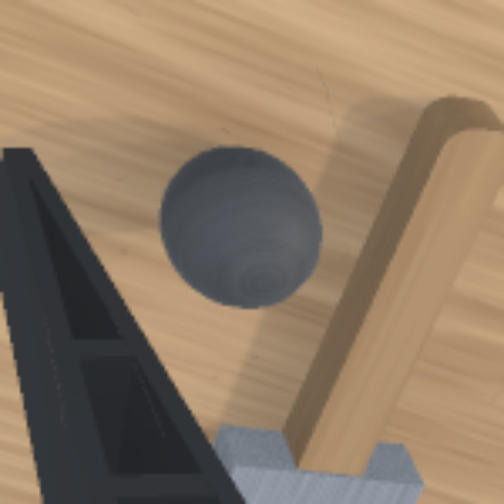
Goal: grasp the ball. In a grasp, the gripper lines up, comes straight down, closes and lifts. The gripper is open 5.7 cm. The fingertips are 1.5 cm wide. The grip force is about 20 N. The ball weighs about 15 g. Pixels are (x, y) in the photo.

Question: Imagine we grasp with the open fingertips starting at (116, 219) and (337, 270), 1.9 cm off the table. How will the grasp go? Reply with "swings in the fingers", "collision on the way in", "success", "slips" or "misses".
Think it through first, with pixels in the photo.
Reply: Way in: clear.
The fingers overlap it by 1.8 cm from their tips.
Width at the pads: 3.5 cm
Once gripped, the pads press on it head-on.
Weight: about 15 g
Center of mass: (239, 226), 0.6 cm horizontally from the middle of where it's gripped
The pads can hold that.
Answer: success
